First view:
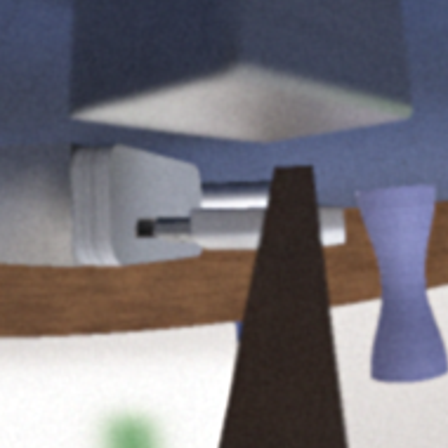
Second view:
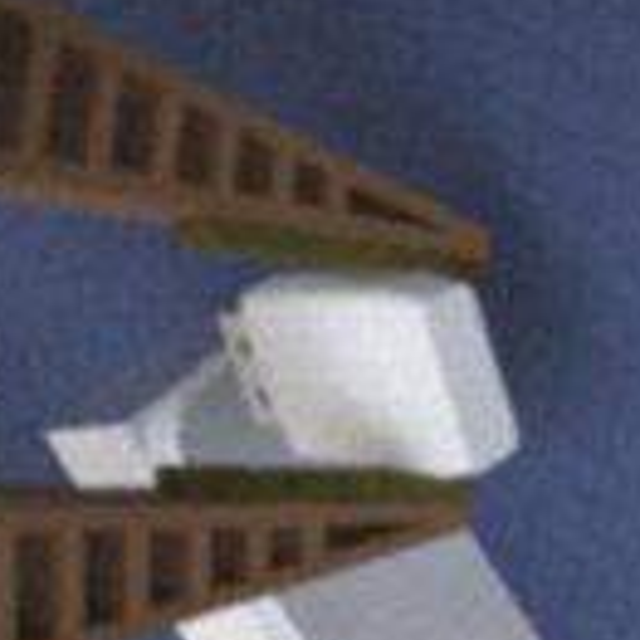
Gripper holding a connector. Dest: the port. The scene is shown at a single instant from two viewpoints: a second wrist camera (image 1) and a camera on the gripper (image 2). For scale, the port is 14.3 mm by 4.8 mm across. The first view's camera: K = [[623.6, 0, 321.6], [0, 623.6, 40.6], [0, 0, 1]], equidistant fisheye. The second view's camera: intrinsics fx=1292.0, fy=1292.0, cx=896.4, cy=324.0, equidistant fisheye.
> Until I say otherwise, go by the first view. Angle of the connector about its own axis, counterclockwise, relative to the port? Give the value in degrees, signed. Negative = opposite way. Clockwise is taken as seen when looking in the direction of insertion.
-9
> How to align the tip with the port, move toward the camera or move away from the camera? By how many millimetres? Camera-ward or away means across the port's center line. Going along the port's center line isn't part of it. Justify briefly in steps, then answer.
The first view: tip at (162, 230), port at (146, 227)
The second view: tip at (250, 362), port at (299, 519)
Let g be the gap along the axis, d the offset away from the first view's camera, and s the offset downward in the first view
s ≈ 0.6 mm
In the first view it looks 3.7 mm out along the axis: 0.91 g + 0.41 d = 3.7
In the second view it looks -18.3 mm across the axis (down is positive): 0.77 d + 0.64 s = -18.3
Solving: g = 15.0 mm, d = -24.3 mm
Answer: away, 24.3 mm
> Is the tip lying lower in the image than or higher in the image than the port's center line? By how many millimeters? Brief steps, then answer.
Tip at (162, 230), port at (146, 227)
Gap along the axis ≈ 15.1 mm
Pushed straight in, it lands at (106, 230)
Its miss has a component of 2.3 px down in the image
Scale that way ≈ 3.76 px/mm
Offset = 2.3 / 3.76 = 0.6 mm
Answer: lower, 0.6 mm
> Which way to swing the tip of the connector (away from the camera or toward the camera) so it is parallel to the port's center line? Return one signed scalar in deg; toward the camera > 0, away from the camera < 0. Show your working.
If it were straight, the connector would be seen about 67° from end-on
It's seen about 74° from end-on
Its rear end leans 74 - 67 = 7° away from the camera, so its tip points toward the camera
Answer: -7
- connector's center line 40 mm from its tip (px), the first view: (331, 225)
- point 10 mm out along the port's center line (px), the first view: (179, 227)
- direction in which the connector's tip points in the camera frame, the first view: [-1.00, 0.06, 0.02]
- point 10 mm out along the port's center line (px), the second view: (336, 521)
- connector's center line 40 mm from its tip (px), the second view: (452, 377)
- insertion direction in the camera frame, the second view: [-0.82, 0.10, 0.57]
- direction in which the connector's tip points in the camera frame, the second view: [-0.85, -0.01, 0.53]
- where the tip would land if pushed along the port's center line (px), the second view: (200, 370)
